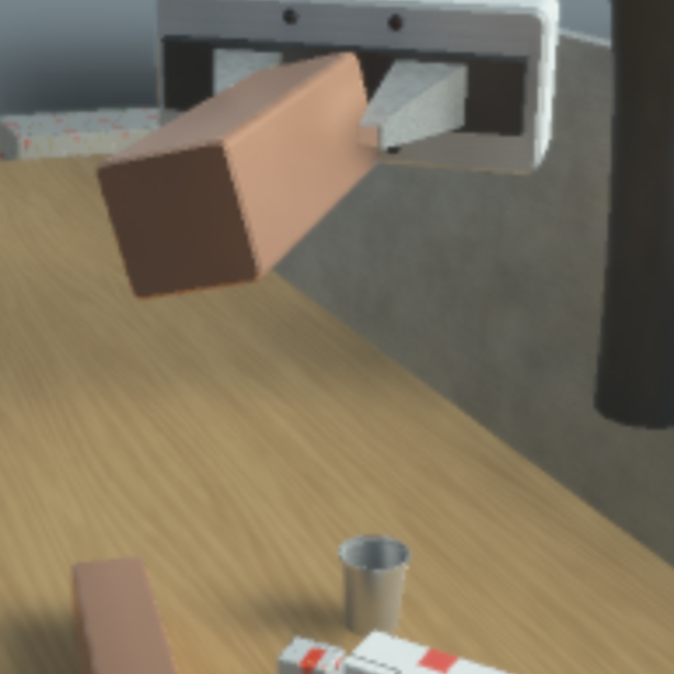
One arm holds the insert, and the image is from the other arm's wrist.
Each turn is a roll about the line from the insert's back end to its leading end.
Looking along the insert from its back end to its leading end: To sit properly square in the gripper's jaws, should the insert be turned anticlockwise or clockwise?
anticlockwise
